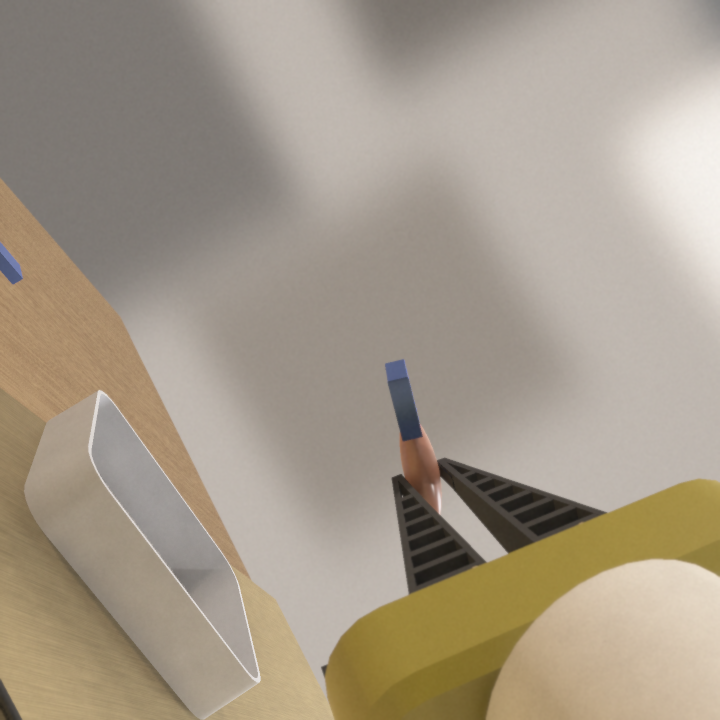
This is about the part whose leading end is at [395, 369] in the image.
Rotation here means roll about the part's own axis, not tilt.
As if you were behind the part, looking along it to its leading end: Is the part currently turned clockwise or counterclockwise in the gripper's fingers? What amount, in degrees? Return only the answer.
16° counterclockwise
